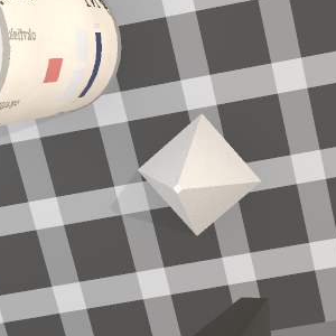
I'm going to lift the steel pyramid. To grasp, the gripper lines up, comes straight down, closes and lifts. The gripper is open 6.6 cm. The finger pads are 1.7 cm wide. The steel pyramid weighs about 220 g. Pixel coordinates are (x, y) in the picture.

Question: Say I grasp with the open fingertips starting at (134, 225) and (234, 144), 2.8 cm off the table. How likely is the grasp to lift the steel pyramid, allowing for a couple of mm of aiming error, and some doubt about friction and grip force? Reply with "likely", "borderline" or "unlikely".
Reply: borderline
